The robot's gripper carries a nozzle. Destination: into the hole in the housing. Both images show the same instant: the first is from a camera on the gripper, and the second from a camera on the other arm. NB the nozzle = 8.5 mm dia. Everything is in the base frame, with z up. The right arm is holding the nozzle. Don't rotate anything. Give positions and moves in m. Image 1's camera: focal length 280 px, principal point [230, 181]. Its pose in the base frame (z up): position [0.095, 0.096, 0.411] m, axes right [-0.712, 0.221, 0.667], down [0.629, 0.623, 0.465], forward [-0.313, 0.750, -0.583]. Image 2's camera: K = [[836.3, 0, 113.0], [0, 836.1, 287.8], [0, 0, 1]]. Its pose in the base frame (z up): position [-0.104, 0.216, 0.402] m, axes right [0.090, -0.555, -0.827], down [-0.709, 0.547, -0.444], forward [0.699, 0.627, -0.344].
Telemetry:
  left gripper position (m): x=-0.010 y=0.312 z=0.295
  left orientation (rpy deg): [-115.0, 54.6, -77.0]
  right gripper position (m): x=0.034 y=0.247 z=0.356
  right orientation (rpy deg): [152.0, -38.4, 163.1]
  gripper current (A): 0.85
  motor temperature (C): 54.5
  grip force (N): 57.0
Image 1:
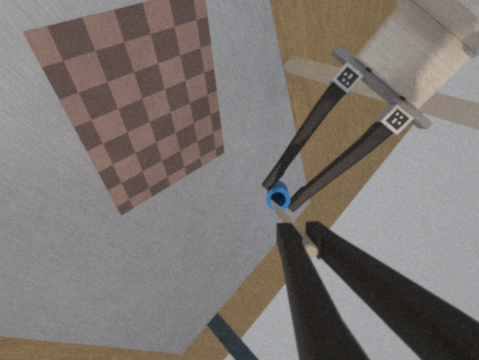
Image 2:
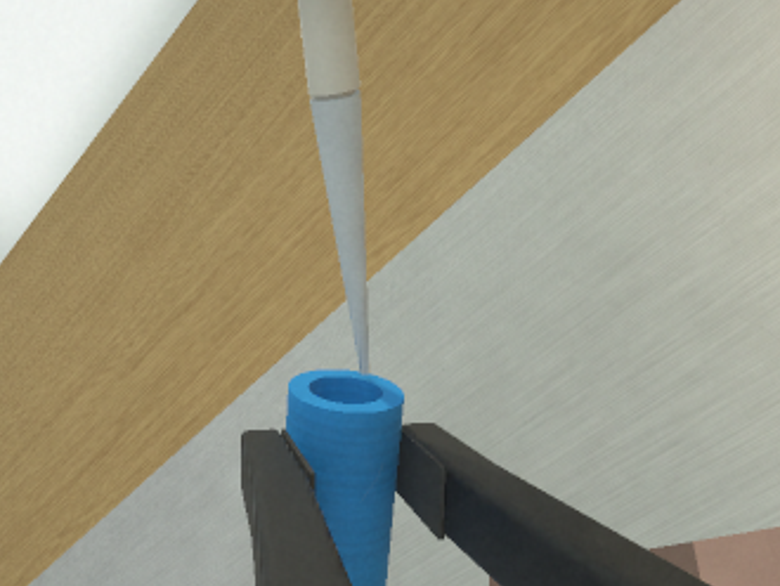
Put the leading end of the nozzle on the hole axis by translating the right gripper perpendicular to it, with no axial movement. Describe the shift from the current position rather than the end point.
x=-0.004 y=0.001 z=0.005
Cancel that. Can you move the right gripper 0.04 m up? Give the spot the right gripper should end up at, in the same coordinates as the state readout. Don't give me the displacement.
x=0.034 y=0.247 z=0.396
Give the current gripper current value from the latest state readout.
0.85 A
